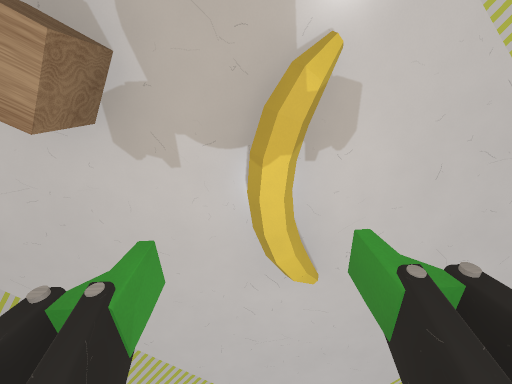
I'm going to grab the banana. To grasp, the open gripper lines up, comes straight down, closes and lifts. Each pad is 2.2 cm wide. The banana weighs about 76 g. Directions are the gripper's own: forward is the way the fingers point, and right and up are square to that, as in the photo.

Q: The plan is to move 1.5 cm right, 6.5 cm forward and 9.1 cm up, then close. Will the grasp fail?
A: Yes.

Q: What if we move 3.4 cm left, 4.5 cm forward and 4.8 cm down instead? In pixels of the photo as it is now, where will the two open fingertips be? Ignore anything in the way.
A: (148, 277) and (262, 270)

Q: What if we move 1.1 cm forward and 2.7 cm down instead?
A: (180, 289) and (334, 280)
